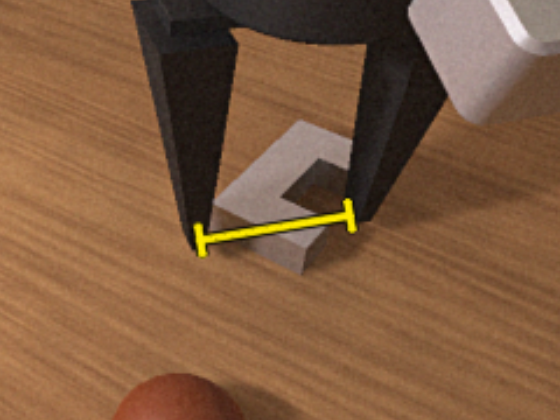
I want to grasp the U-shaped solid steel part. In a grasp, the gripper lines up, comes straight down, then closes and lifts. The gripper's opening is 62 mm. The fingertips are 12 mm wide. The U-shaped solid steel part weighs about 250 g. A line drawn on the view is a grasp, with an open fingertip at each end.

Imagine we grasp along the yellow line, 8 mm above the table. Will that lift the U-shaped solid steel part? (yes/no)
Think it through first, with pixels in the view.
Open fingertips: [200, 240] and [349, 215]
Way in: clear.
The fingers overlap it by 6 mm from their tips.
Width at the pads: 35 mm
Once gripped, the pads press on it head-on.
Weight: about 250 g
Center of mass: [293, 188], 28 mm horizontally from the middle of where it's gripped
The pads can hold that.
Answer: yes
